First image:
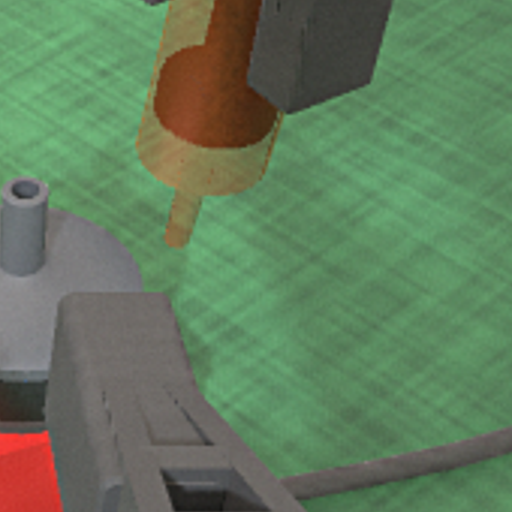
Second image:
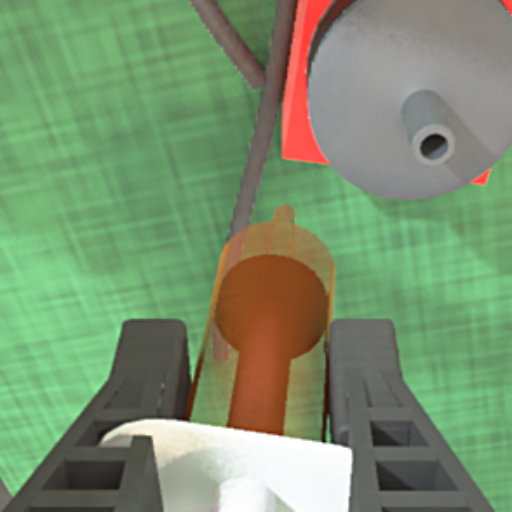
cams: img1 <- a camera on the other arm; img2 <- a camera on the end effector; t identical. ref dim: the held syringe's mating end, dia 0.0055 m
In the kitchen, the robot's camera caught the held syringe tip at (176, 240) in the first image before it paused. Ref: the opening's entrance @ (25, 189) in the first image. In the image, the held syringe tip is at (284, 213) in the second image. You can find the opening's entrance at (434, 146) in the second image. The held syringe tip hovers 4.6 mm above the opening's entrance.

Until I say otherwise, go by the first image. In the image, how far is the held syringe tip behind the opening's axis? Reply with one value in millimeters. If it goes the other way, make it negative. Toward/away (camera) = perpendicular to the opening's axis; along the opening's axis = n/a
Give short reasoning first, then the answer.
The first image: tip at (176, 240), opening at (25, 189)
The second image: tip at (284, 213), opening at (434, 146)
Let g be the gap along the axis, d the offset away from the first image's camera, and s the offset to the right in the first image
s ≈ 29.4 mm
In the first image it looks -7.9 mm out along the axis: 0.77 g + 0.63 d - 0.04 s = -7.9
In the second image it looks -33.6 mm across the axis (right is positive): 0.49 d - 0.87 s = -33.6
Solving: g = 4.7 mm, d = -16.4 mm
=> -16.4
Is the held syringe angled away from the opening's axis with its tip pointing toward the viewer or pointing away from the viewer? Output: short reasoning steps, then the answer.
If it were straight, the held syringe would be seen about 49° from end-on
It's seen about 48° from end-on
Its tail end leans 49 - 48 = 1° toward the viewer, so its tip points away from the viewer
=> away
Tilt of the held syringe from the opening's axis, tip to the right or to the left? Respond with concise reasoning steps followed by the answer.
Tip at (176, 240)
50 mm back along its center line: (241, 12)
If it were straight, that would be at (216, 4)
The difference has a component of 25.4 px to the right
At about 6.47 px/mm, that's 25.4 / 6.47 = 3.9 mm
Its tail end leans asin(3.9 / 50) = 4° that way, so its tip points to the left
=> left
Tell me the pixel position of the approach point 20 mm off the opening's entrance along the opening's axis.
(31, 107)
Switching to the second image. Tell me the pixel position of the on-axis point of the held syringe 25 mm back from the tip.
(275, 282)
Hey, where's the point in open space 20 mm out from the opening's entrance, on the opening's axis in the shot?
(448, 192)
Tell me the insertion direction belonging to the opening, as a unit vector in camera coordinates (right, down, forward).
[0.01, -0.64, 0.77]
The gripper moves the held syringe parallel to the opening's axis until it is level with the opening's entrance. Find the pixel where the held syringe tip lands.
(284, 203)
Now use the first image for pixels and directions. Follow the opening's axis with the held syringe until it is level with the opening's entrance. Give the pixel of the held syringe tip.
(173, 258)
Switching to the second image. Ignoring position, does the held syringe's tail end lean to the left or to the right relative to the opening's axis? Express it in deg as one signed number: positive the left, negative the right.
5
